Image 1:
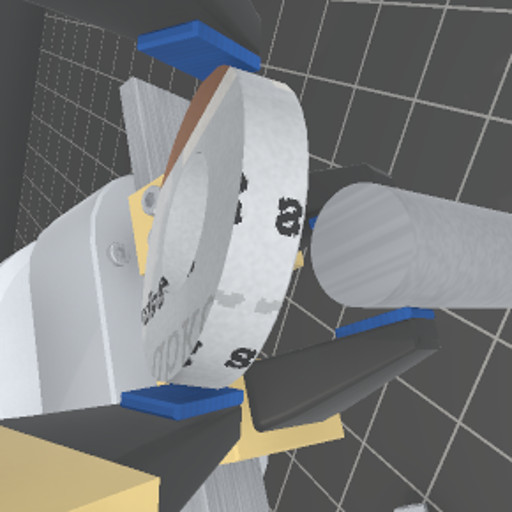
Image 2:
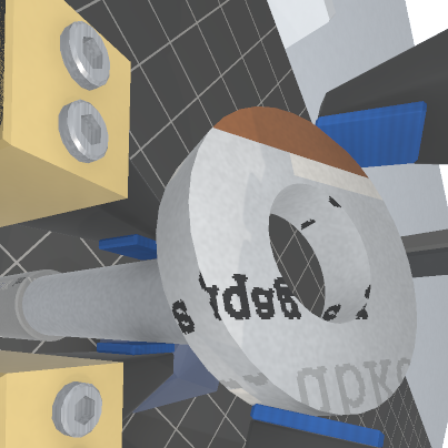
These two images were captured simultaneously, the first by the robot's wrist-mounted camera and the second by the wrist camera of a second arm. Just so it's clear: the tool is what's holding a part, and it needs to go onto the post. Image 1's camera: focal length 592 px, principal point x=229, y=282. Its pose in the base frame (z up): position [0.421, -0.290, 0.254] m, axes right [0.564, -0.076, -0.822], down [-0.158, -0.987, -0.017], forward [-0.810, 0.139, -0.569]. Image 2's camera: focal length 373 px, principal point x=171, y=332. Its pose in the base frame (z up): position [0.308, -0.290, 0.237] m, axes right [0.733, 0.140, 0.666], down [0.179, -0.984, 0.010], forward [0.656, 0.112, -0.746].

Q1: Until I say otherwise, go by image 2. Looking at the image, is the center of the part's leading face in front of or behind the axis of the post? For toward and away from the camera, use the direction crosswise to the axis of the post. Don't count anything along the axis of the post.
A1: In front
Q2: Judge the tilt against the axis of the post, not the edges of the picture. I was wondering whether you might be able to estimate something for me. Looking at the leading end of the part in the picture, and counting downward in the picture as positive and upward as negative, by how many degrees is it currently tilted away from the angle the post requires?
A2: +16°
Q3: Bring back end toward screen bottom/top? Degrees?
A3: Toward screen bottom, 16°
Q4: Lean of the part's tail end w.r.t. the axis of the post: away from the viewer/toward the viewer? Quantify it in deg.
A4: Toward, 15°
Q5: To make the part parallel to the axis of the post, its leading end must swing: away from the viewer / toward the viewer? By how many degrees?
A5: Toward, 15°
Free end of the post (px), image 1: x=357, y=245
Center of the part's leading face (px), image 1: x=235, y=236
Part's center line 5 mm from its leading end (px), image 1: x=202, y=228
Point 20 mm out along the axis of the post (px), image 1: x=258, y=234
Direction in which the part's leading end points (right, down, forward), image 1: [0.93, 0.17, 0.33]
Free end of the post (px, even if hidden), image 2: x=214, y=298
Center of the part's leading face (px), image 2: x=280, y=272
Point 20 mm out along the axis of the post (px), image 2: x=316, y=294
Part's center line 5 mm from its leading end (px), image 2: x=307, y=259
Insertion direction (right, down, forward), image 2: [-0.73, -0.03, 0.68]
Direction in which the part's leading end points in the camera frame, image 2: [-0.50, 0.23, 0.84]
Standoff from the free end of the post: 17.3 mm
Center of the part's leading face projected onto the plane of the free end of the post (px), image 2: x=192, y=280
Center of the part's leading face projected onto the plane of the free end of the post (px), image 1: x=318, y=244
